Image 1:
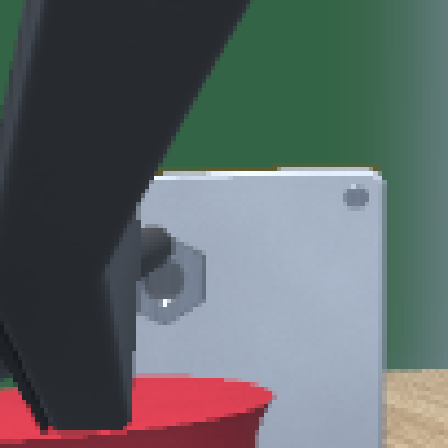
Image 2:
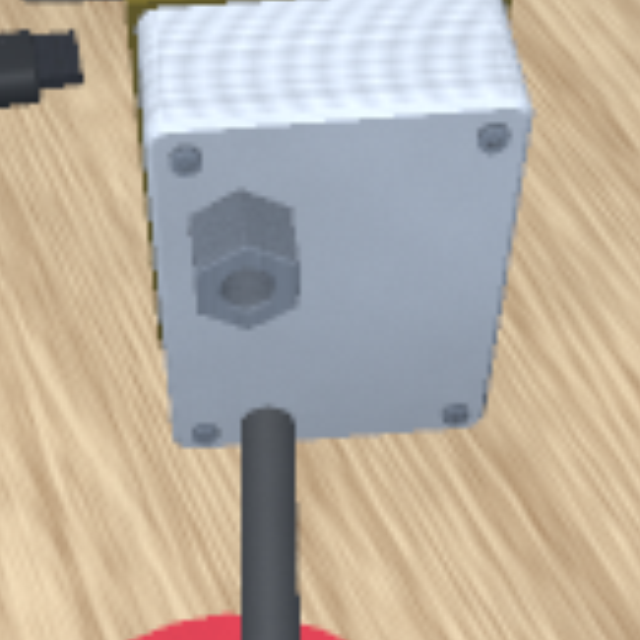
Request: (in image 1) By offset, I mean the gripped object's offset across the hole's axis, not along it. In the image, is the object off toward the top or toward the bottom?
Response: Top

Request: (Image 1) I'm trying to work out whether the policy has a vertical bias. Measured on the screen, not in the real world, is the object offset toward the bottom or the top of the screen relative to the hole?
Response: Top
